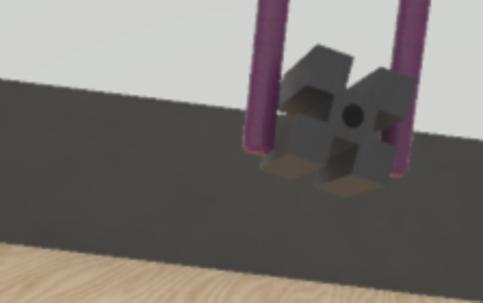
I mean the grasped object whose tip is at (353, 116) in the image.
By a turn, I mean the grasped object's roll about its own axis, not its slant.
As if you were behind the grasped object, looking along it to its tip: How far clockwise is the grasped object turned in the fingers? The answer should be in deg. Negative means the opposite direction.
-9
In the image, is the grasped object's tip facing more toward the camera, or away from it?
Toward
